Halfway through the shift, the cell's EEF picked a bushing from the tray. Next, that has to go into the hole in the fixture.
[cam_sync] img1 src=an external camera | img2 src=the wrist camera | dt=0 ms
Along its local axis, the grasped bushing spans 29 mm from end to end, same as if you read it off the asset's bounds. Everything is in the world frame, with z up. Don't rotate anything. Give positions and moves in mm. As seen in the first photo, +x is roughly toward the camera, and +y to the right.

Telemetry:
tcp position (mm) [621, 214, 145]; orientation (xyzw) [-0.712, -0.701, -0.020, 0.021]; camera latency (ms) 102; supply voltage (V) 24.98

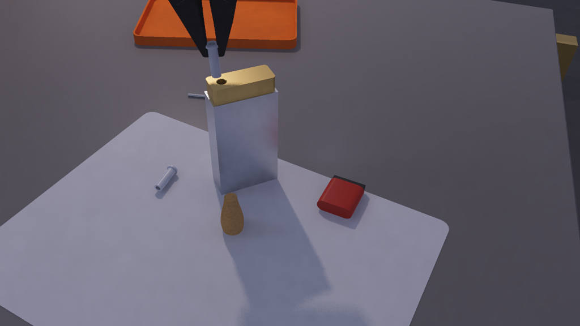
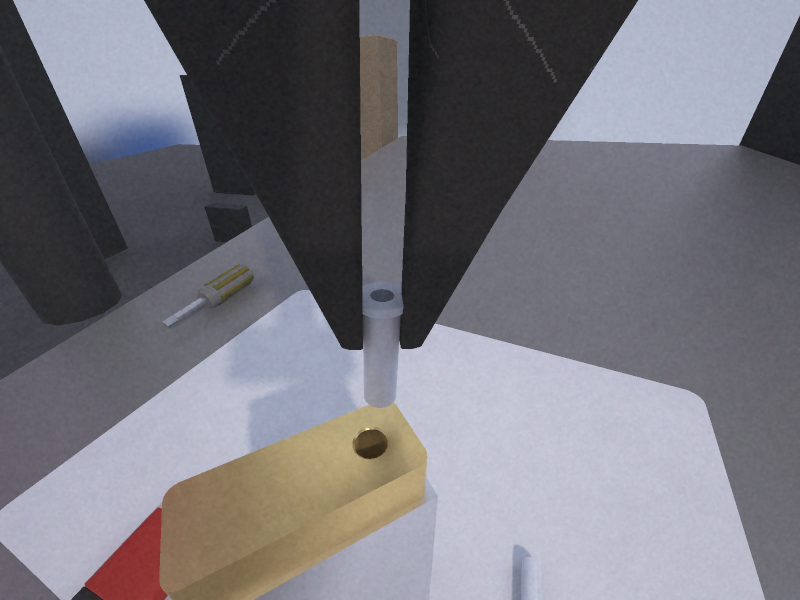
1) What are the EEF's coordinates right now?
[621, 214, 145]
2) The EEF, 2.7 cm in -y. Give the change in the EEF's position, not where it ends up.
[0, -27, 0]
